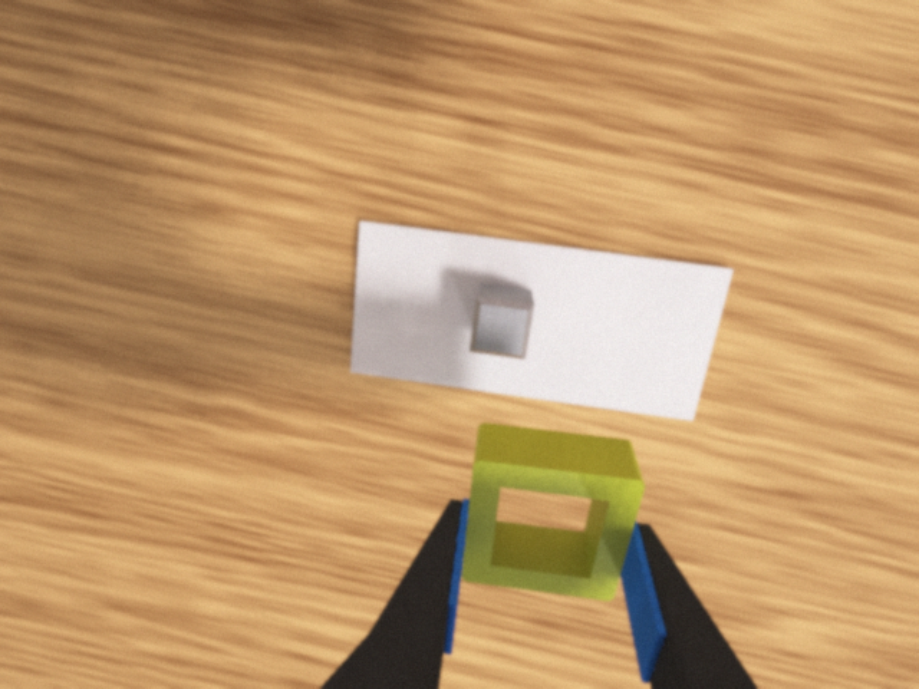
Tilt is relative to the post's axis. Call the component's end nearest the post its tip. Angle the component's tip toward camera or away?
away
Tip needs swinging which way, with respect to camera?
Away from the camera.
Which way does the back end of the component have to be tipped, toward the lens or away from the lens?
Toward the lens
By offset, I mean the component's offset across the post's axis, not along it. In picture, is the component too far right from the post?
Yes
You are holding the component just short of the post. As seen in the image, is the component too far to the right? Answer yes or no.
Yes
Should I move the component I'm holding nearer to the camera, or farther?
I should move it nearer.
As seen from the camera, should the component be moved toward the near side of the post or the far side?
near
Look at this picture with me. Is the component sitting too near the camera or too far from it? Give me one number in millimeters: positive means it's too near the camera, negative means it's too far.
-26 mm
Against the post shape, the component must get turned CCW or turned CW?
CW
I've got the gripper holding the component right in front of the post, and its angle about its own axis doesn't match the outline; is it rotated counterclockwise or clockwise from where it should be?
It's rotated 2° counterclockwise from where it should be.
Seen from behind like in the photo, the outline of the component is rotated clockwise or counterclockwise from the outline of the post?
counterclockwise
